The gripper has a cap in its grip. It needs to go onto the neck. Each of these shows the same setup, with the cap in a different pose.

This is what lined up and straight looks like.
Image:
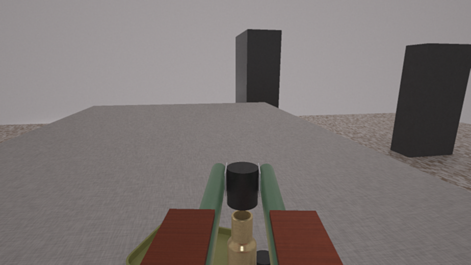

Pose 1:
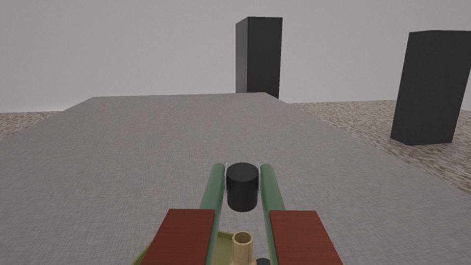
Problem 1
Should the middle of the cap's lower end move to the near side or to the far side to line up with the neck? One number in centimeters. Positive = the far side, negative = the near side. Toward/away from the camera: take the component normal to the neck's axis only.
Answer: -0.3
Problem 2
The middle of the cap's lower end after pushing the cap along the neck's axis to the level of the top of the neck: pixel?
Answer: [242, 234]
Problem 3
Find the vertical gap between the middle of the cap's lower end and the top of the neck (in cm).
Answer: 2.6

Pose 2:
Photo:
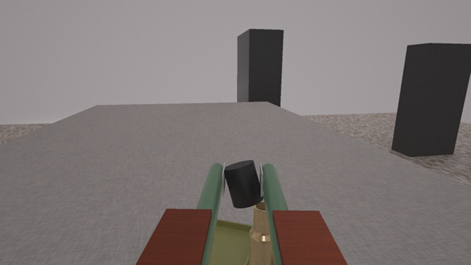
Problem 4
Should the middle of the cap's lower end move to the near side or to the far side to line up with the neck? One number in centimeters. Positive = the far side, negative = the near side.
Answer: +1.0
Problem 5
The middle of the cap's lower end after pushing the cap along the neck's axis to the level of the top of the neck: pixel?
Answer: [248, 213]
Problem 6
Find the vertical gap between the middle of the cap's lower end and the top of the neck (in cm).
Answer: 0.8

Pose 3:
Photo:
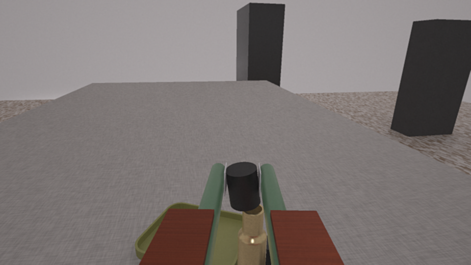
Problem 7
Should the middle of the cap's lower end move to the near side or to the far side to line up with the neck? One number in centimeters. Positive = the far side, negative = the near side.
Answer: 0.0
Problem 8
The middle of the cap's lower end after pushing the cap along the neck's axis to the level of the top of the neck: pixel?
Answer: [245, 208]
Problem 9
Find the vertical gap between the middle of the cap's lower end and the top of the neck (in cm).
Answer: 0.4

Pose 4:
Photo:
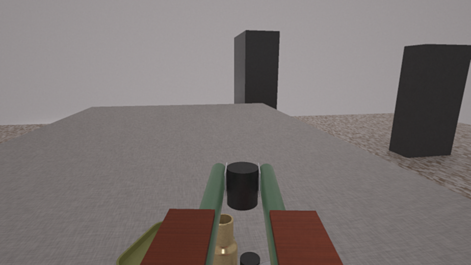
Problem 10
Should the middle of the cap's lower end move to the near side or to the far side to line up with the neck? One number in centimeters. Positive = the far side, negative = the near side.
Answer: +0.5
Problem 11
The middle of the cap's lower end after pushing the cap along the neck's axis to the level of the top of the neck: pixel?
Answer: [242, 223]
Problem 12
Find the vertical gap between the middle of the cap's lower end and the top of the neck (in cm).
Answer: 1.5

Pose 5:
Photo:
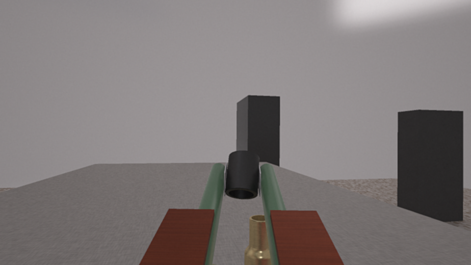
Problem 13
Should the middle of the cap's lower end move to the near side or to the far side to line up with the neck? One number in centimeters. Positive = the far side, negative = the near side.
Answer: +0.6
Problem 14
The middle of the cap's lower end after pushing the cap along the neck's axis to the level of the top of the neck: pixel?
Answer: [241, 220]
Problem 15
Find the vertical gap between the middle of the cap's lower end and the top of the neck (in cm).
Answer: 1.6
